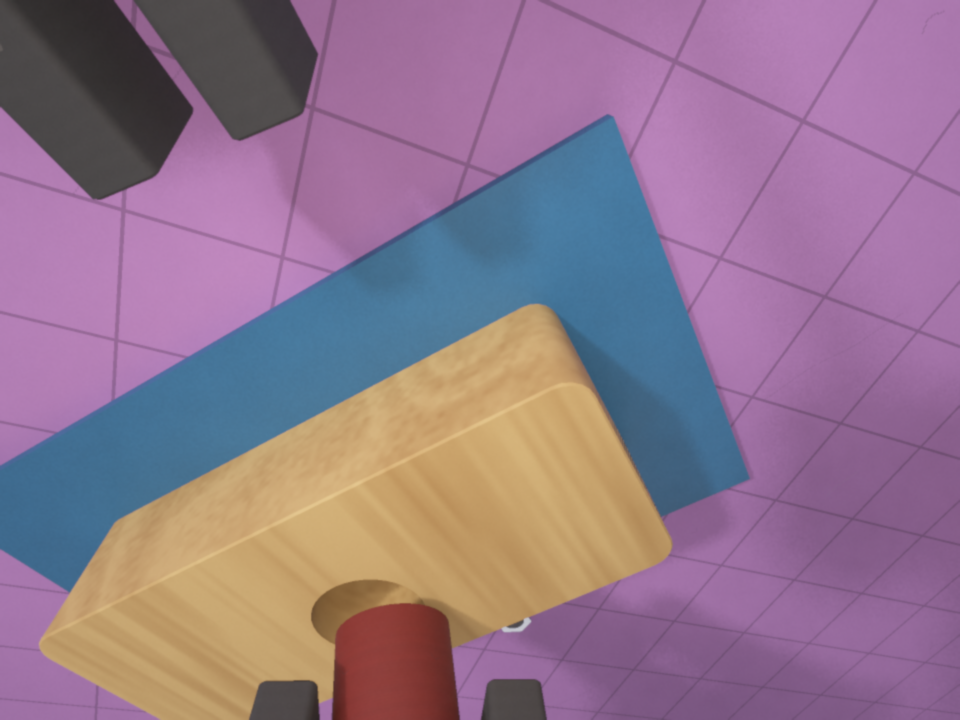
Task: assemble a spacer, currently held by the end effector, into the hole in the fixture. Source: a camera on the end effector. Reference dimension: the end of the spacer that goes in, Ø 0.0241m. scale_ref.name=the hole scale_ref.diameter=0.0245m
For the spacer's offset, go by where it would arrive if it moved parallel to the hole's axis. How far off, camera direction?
2.4 mm too far from the camera.
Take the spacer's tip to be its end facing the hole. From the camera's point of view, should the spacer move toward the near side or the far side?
Toward the near side.
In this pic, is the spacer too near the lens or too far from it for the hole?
Too far
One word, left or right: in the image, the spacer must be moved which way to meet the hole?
left
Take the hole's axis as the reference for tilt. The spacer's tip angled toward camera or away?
toward
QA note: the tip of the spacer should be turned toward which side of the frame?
Right
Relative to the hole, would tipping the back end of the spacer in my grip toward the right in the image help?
No
